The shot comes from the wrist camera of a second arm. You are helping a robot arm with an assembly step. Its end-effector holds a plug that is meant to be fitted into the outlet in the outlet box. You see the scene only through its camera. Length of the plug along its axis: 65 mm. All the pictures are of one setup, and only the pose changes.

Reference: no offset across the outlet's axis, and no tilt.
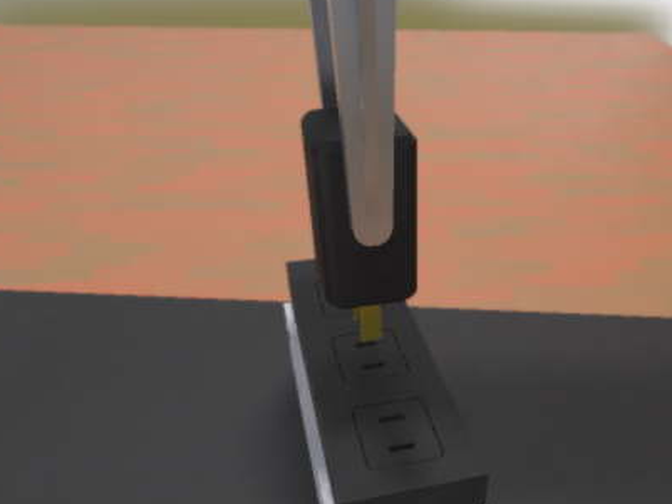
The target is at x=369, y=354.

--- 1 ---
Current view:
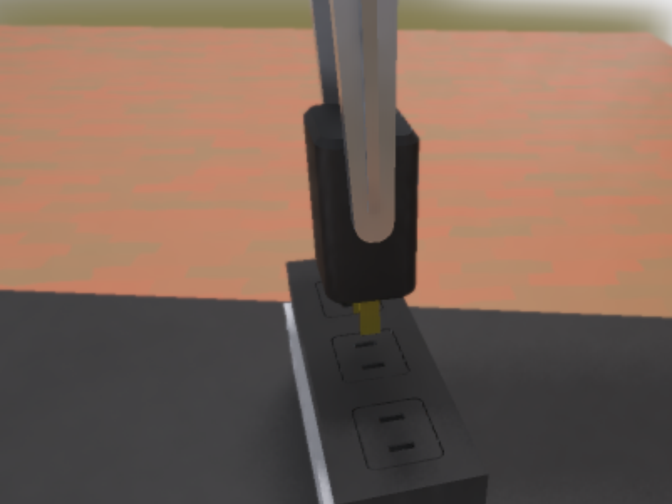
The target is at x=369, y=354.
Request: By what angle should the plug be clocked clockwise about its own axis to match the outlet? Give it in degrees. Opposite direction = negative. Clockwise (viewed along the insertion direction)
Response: 0
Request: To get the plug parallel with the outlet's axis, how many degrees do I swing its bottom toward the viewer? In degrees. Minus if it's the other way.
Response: 2
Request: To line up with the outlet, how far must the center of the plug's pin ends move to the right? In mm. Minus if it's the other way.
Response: 0.4
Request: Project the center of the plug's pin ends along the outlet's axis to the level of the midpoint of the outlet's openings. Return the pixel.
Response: x=367, y=349
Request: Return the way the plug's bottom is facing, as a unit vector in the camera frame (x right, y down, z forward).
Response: [-0.05, 0.77, 0.64]

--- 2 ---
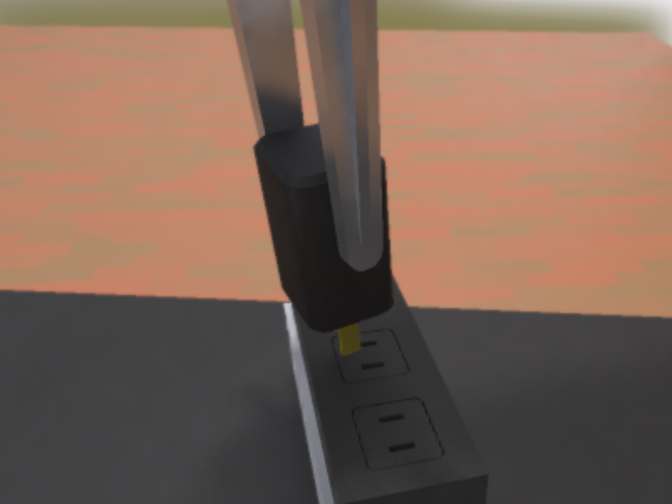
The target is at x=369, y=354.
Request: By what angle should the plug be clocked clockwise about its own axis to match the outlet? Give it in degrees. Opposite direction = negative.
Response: 14
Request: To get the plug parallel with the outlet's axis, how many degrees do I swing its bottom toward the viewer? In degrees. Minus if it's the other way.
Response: 5
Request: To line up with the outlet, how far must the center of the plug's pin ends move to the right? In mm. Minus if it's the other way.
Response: 8.3
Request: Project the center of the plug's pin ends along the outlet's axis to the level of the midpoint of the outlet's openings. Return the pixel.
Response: x=344, y=358
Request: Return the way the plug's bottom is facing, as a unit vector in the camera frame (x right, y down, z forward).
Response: [-0.01, 0.72, 0.70]

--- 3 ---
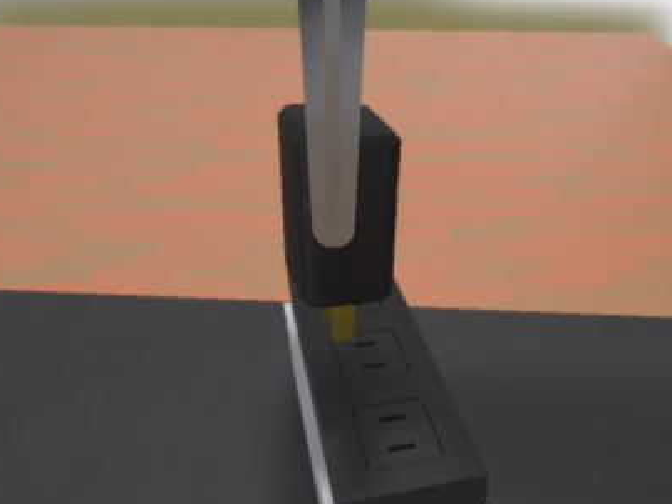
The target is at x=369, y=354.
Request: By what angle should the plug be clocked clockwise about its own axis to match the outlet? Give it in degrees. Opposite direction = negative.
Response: 6
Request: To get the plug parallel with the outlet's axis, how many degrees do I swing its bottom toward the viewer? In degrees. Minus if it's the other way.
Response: 0
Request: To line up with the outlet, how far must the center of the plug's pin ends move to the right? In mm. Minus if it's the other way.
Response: 9.6
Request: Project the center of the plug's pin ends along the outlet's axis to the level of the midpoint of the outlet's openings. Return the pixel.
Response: x=340, y=358
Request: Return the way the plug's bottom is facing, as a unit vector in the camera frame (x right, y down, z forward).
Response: [-0.10, 0.79, 0.61]

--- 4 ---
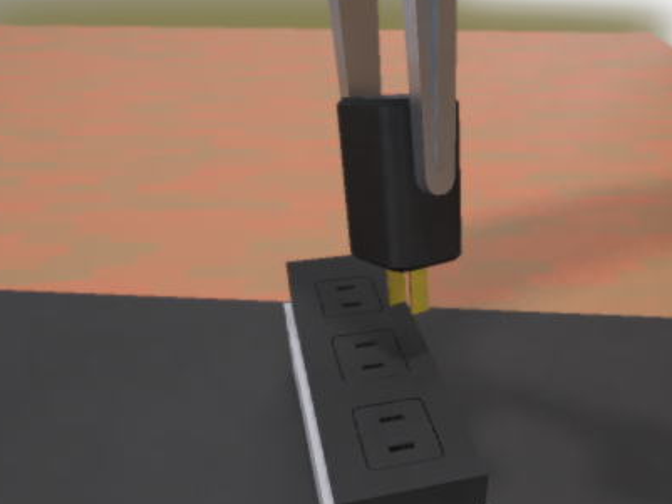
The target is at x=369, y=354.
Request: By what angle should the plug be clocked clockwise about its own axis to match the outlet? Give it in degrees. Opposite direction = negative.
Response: 22
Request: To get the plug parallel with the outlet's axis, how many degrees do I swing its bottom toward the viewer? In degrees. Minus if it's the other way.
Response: -12
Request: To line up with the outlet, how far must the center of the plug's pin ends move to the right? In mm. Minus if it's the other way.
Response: -13.6
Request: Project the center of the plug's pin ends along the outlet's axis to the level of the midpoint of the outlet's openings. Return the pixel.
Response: x=408, y=339
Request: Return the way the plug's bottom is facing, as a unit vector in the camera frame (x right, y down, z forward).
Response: [0.03, 0.90, 0.44]

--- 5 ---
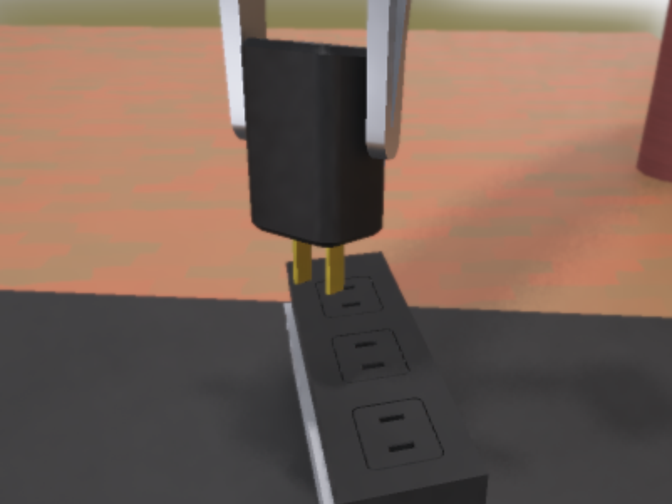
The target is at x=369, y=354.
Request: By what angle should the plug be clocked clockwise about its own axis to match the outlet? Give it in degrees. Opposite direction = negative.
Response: 40
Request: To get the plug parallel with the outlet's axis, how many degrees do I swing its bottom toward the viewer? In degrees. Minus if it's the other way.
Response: -10
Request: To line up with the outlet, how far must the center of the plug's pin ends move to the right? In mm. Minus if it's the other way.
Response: 14.1
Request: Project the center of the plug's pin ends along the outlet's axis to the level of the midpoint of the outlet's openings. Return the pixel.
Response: x=326, y=364
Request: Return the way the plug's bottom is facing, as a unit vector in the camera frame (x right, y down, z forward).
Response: [-0.08, 0.88, 0.47]

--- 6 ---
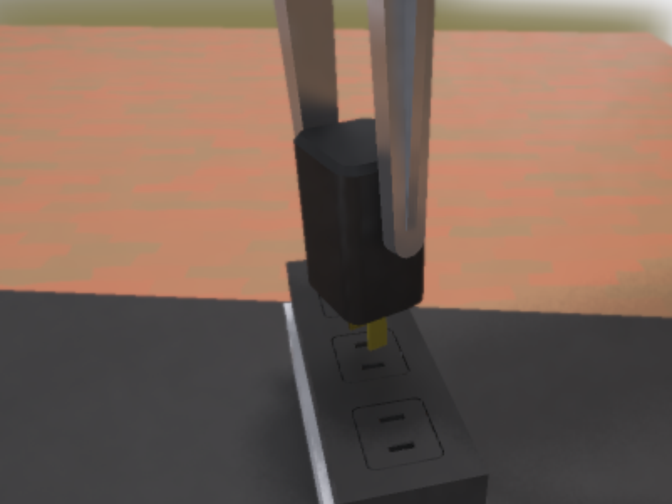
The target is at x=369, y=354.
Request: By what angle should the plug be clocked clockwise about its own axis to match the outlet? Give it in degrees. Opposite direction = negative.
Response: 19
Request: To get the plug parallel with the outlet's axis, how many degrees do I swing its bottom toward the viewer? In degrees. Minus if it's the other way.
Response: 3
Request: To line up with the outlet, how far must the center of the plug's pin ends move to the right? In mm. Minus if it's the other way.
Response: 0.3
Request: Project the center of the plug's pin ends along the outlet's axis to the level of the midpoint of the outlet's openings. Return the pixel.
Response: x=368, y=354
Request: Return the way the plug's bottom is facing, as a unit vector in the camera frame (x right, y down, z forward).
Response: [-0.04, 0.75, 0.66]
